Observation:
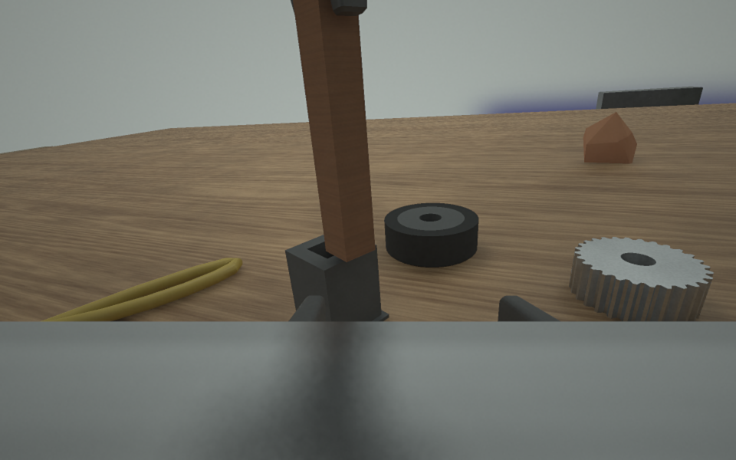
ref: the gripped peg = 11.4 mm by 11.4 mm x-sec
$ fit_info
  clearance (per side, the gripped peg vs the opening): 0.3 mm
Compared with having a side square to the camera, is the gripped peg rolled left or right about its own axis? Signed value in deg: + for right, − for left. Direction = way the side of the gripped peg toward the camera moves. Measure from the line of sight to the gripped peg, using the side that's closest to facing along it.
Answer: 34
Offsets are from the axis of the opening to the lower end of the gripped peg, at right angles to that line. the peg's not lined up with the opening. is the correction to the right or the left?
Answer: to the left
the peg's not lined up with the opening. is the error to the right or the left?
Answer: to the right
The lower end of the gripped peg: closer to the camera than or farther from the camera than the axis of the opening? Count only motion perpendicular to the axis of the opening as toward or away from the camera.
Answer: closer
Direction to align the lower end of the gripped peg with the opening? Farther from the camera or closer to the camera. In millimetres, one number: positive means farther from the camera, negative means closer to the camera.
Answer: 10.2
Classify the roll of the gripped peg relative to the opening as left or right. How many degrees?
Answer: 4° left
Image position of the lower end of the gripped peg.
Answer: [350, 250]
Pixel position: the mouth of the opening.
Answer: [330, 247]
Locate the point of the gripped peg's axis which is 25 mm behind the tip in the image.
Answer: [342, 173]
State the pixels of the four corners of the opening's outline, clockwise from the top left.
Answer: [306, 249], [333, 237], [354, 246], [327, 258]
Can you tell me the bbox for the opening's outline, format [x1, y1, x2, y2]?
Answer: [306, 237, 354, 258]
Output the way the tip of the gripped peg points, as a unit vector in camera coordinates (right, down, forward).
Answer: [0.08, 0.92, 0.38]
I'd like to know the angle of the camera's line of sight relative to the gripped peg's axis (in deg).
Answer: 64
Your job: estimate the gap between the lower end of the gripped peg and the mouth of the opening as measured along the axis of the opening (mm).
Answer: 3.0
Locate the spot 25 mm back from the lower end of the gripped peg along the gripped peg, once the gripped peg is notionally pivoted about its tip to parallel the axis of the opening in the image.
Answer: [342, 173]
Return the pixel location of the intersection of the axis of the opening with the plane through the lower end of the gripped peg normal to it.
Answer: [329, 239]
